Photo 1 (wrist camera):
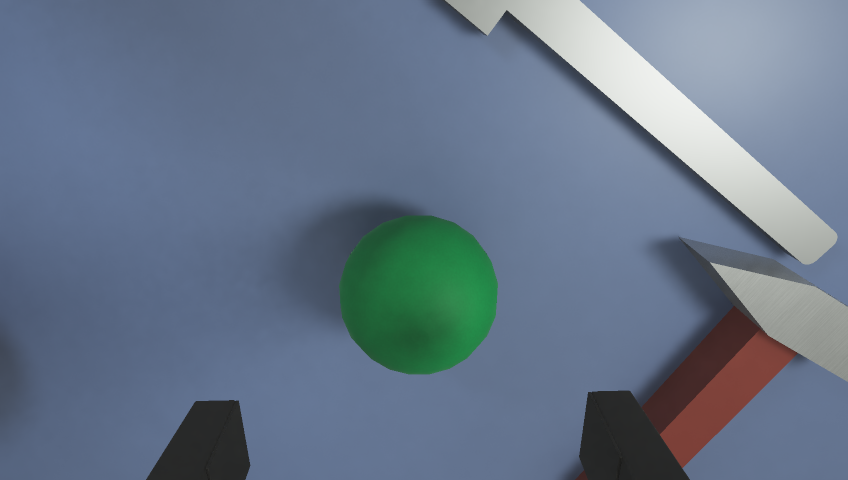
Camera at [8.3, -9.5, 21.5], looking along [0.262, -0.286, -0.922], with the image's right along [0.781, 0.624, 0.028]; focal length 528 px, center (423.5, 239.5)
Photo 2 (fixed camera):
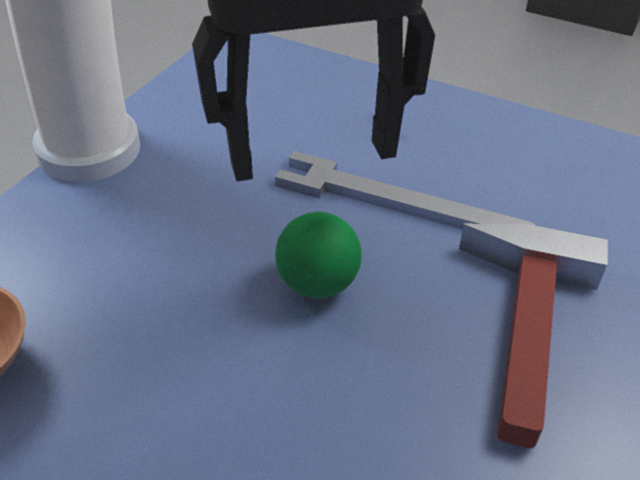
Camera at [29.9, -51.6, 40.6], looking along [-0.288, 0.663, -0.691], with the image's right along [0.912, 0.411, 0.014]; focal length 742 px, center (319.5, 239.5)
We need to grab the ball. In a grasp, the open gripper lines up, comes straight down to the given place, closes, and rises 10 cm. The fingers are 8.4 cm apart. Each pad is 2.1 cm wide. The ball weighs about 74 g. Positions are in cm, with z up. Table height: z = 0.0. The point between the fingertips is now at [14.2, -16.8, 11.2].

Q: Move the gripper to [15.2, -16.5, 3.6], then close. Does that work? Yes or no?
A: Yes

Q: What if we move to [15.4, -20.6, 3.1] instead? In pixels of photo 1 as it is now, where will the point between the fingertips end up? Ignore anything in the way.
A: [378, 360]

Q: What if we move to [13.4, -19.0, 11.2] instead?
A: [335, 466]

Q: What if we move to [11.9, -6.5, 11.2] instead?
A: [665, 15]

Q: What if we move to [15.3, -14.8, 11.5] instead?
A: [503, 407]

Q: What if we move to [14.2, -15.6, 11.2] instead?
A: [446, 398]

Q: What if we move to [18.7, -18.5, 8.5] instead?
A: [490, 467]
